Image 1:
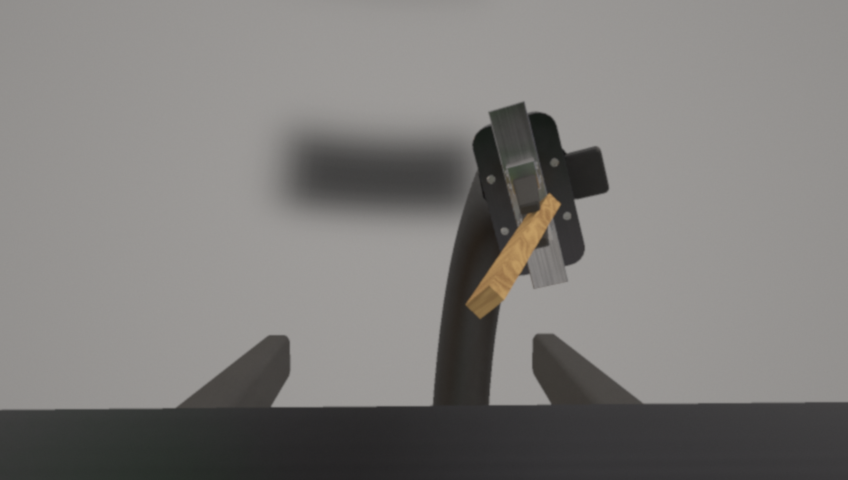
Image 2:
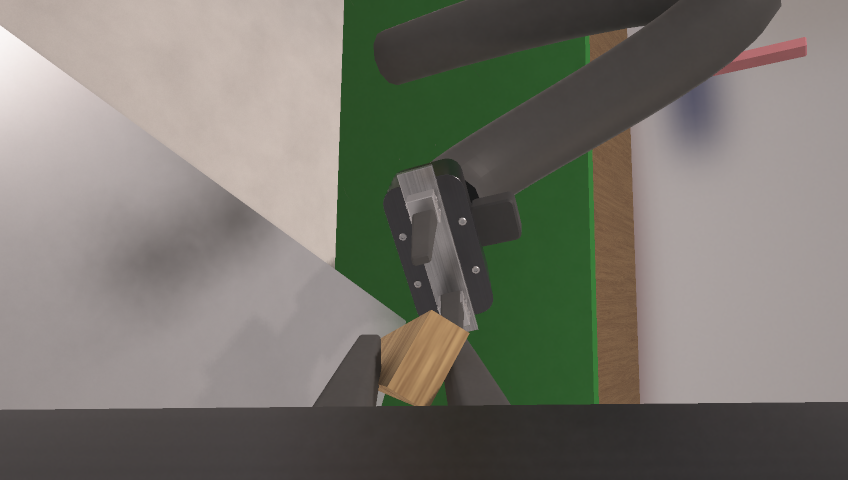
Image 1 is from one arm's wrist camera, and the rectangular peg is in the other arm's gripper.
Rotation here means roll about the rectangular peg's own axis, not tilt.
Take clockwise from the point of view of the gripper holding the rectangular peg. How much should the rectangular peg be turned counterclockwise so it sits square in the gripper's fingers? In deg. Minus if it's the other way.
+31

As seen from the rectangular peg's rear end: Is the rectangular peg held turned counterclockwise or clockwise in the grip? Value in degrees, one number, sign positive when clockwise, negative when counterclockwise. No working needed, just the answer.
+31
